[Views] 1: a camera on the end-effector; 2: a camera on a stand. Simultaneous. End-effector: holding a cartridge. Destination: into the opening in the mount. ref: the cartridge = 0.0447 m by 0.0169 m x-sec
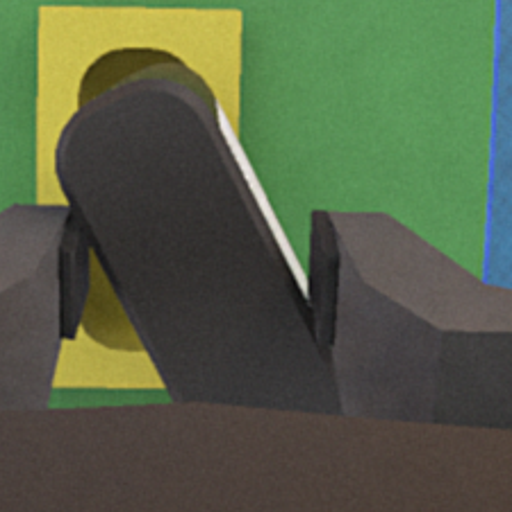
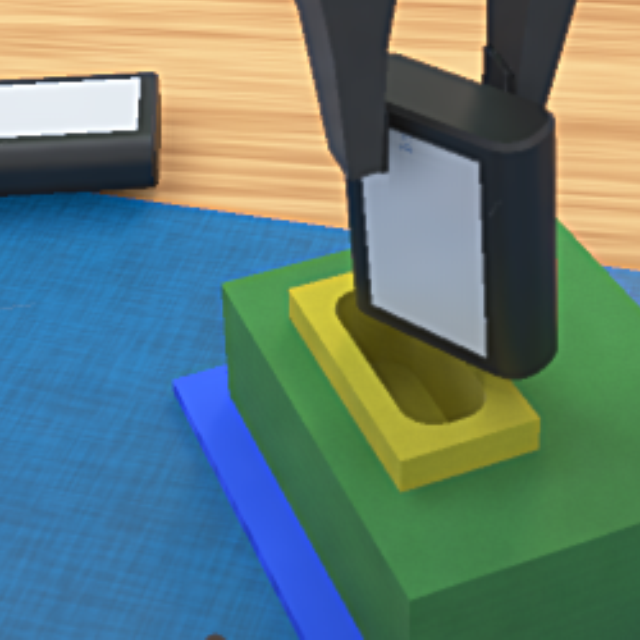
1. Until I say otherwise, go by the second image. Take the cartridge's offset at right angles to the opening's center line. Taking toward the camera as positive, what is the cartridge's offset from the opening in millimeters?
-3.8 mm

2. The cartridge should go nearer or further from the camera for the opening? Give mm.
Nearer, 3.8 mm.

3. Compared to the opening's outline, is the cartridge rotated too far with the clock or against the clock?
against

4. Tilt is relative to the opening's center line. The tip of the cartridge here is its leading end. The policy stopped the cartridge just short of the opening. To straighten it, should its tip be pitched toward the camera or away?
Its tip should be pitched toward the camera.

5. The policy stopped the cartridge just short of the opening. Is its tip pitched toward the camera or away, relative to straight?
Its tip is pitched away from the camera.

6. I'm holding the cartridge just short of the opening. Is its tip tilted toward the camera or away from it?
Away from the camera.

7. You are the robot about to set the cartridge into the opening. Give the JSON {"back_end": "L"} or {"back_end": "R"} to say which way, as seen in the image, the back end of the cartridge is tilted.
{"back_end": "L"}

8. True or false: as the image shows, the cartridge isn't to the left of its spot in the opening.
True

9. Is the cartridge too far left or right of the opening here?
right

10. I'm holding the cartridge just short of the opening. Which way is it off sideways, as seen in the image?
Right.

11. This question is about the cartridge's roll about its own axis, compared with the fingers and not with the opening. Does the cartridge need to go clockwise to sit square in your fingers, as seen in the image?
Yes

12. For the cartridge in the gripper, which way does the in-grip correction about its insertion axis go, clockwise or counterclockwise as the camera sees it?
clockwise

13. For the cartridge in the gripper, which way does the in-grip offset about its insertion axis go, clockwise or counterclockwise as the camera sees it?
counterclockwise
